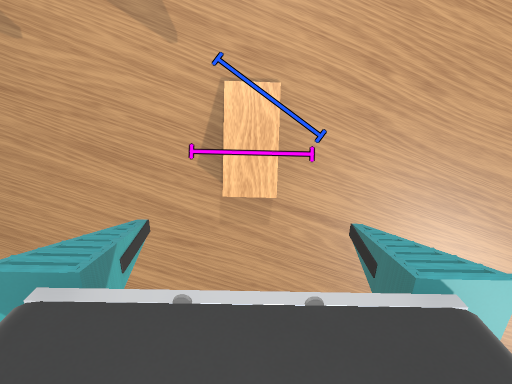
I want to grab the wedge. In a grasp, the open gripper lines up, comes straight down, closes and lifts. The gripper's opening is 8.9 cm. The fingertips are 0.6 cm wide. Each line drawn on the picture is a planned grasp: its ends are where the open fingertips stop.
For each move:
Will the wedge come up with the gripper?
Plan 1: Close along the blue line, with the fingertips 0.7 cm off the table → No
